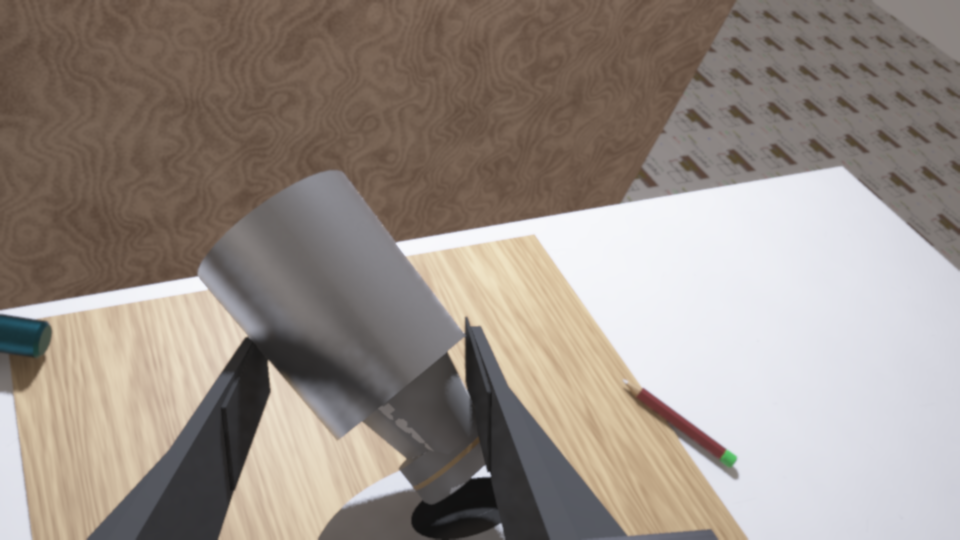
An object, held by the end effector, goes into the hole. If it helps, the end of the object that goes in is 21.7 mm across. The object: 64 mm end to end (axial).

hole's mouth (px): [466, 505]
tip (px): [468, 469]
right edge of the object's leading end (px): [507, 436]
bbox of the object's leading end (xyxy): [429, 435, 507, 504]
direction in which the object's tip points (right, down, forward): [0.63, 0.77, -0.05]
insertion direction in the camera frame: [0.22, 0.96, 0.18]
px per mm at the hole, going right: 4.9
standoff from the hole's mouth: 7.5 mm
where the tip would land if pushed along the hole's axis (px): [476, 502]
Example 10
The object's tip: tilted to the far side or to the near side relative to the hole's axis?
near side
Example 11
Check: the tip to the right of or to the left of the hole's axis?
right
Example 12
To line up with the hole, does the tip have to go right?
no
